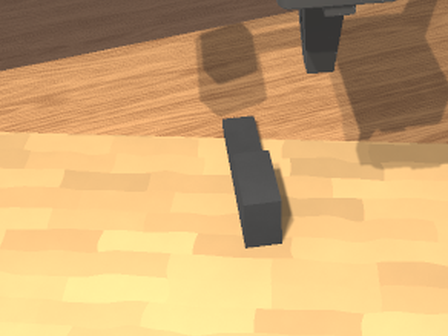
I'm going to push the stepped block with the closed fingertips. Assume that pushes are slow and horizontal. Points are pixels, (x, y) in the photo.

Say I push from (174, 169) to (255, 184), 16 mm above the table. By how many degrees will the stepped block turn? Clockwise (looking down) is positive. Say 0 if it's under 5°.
0

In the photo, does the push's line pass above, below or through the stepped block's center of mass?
Through it

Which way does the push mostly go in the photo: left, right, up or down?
right
